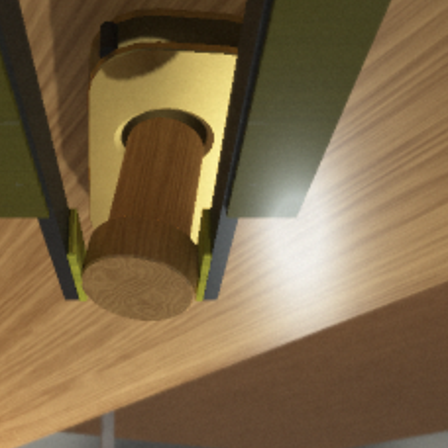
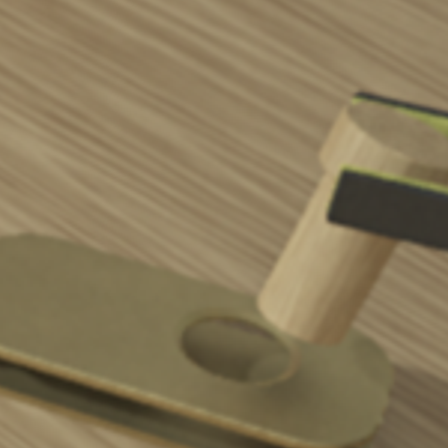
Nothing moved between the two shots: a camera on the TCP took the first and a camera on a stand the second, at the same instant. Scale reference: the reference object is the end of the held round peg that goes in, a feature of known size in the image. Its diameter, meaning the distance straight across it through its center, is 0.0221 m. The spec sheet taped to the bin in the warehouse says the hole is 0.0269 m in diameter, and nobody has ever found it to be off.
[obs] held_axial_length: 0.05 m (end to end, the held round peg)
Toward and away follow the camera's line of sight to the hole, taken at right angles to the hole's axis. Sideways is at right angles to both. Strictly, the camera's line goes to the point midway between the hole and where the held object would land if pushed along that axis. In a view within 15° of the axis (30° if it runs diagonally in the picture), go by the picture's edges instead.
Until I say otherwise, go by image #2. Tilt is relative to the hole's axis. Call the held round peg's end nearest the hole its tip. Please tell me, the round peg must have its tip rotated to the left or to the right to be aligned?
To the right.

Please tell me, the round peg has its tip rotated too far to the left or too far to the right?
Too far to the left.

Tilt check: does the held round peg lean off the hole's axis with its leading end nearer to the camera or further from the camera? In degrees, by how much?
nearer, 10°

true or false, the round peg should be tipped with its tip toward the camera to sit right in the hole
false

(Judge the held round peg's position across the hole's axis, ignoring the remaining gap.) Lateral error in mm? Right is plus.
12.1 mm

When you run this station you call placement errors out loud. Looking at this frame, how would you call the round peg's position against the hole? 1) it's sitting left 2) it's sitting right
2
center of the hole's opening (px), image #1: [164, 141]
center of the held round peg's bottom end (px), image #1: [165, 148]
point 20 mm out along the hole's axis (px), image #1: [164, 197]
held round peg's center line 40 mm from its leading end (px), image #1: [142, 260]
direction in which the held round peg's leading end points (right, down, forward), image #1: [0.15, -0.86, 0.48]
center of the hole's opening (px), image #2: [237, 345]
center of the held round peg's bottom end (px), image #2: [300, 319]
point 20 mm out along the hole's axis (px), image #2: [260, 276]
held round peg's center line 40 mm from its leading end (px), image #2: [383, 171]
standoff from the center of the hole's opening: 11.4 mm
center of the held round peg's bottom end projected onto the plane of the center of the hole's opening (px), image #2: [287, 357]
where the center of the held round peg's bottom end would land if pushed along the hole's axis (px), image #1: [165, 115]

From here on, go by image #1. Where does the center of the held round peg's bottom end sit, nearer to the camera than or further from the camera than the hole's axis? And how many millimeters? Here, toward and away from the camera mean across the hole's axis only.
nearer, 12.2 mm

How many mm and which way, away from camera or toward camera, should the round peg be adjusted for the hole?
12.2 mm away from the camera.
